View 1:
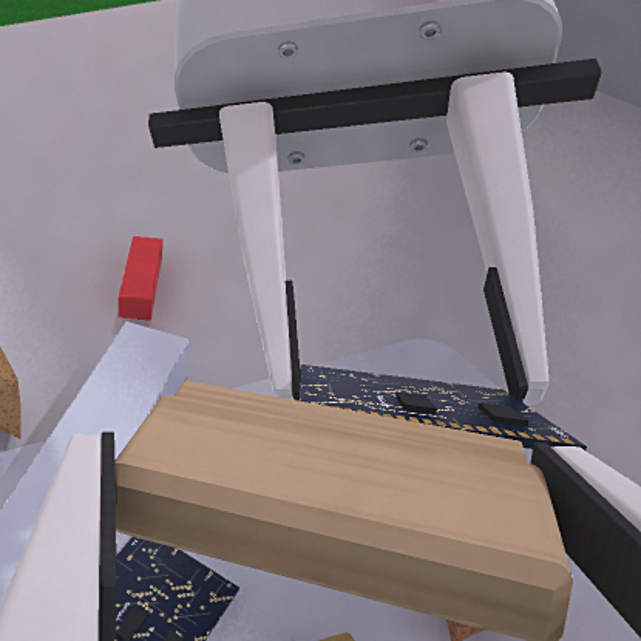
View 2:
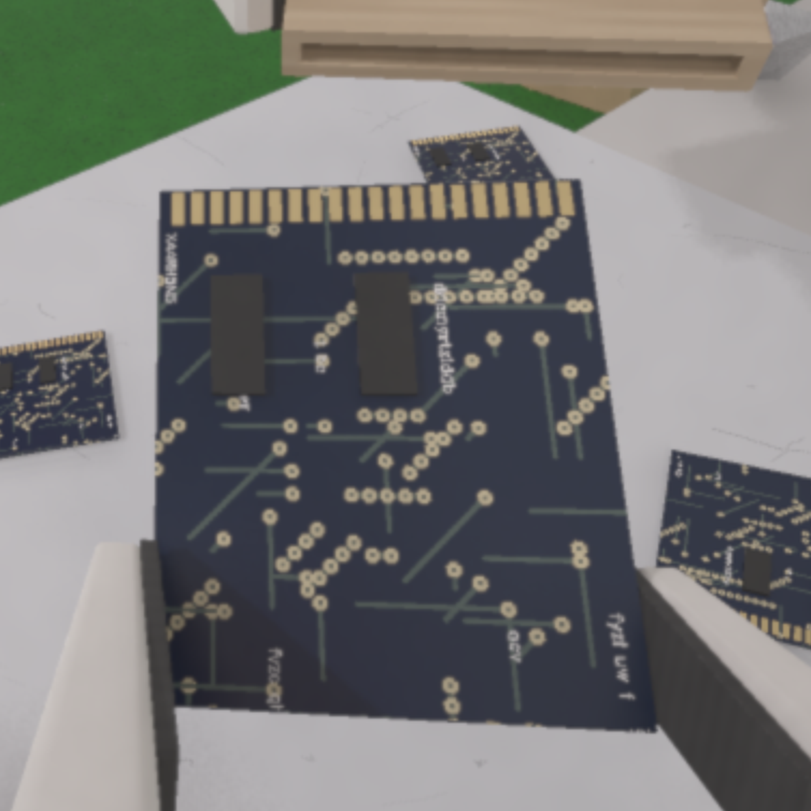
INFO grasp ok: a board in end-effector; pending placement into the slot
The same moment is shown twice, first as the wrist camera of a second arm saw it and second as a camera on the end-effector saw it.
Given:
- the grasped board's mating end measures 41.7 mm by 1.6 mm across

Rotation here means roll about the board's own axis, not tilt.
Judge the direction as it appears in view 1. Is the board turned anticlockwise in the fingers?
No
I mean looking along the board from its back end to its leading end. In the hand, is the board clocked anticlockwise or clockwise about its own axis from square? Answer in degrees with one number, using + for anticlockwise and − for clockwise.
10
